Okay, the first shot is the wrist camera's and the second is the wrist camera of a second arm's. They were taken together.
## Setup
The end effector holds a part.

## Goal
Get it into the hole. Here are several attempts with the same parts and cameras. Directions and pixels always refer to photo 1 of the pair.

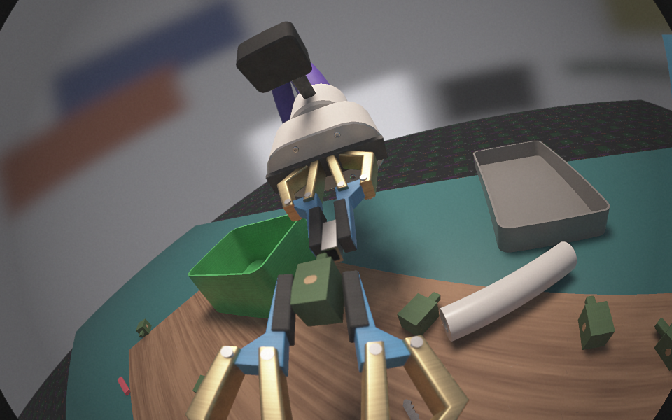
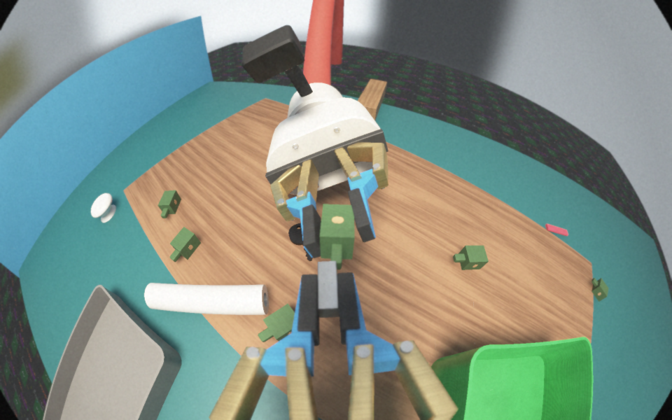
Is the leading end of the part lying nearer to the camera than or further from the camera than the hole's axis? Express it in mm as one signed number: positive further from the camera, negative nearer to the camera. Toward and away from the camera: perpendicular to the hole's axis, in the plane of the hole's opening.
+1
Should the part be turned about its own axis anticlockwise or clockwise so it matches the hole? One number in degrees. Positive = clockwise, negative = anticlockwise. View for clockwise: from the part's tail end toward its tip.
+2
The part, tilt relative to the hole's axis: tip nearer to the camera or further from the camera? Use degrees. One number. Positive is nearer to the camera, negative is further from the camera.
+2
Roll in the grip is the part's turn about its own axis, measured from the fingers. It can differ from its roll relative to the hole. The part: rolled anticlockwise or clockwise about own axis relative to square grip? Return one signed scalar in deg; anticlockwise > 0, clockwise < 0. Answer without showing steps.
+21
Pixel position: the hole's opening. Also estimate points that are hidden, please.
(332, 255)
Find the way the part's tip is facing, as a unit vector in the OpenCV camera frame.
[0.07, -0.54, 0.84]
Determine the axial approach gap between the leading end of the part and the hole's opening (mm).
0 mm

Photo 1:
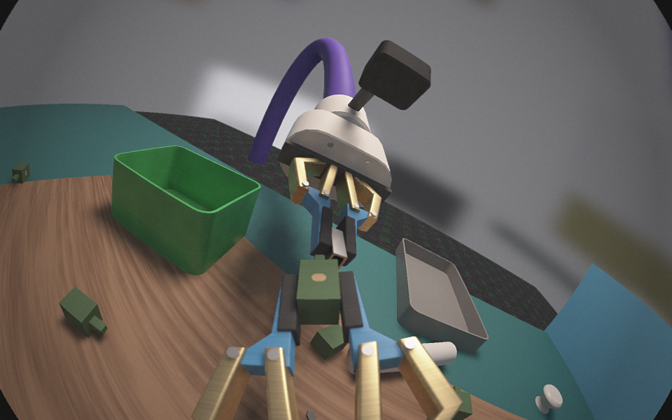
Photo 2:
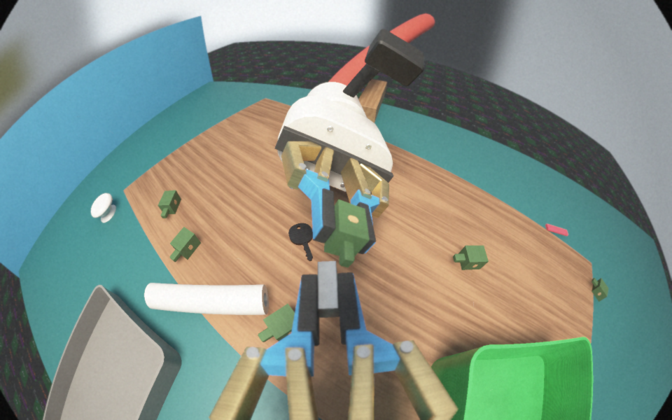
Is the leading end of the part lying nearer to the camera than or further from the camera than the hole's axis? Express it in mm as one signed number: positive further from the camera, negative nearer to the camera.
-5
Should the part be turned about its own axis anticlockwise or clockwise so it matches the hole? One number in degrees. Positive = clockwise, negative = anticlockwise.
+27
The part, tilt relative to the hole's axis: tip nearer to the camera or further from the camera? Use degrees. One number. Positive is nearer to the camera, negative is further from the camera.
-1
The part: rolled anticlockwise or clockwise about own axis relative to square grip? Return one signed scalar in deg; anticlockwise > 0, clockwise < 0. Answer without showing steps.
-2
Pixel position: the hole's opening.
(335, 261)
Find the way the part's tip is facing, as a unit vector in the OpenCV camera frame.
[-0.05, -0.49, 0.87]
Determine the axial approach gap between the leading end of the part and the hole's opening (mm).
2 mm
